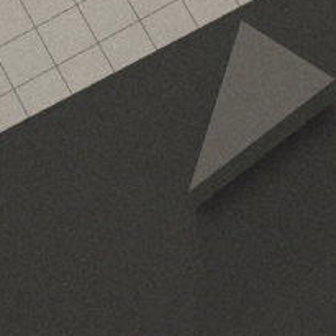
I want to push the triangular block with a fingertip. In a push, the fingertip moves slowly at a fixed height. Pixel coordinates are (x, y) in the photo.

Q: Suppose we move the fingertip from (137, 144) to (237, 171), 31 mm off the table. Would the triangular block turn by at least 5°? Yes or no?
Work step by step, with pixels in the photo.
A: In the photo, it goes mostly right.
The center of mass is at (257, 106). Projected to the push's height, it's at (255, 98).
The push's line passes below the center of mass.
Pushing right, below the center of mass, turns it counterclockwise.
Answer: Yes
